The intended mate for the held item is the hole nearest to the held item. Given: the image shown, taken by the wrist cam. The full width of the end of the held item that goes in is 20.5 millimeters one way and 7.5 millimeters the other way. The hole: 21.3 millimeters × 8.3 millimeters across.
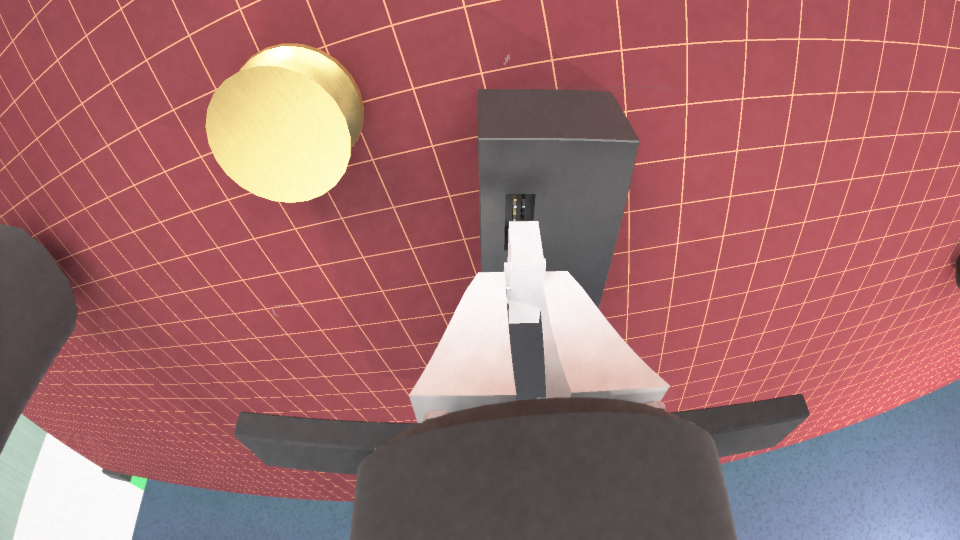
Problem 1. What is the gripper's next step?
It's lined up and straight, so guide it straight in.

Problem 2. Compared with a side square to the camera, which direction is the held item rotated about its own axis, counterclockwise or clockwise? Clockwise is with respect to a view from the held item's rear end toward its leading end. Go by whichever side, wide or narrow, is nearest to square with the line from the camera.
Clockwise

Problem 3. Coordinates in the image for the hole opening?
(519, 223)

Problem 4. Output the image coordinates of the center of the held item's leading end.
(521, 249)

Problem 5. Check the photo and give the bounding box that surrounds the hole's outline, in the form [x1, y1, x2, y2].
[504, 193, 535, 250]

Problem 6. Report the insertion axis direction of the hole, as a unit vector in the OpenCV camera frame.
[-0.01, -0.71, 0.70]

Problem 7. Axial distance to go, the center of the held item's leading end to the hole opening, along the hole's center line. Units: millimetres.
10.9 mm

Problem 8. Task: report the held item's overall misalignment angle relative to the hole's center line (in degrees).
0 degrees

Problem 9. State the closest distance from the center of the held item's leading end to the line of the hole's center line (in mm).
0.0 mm
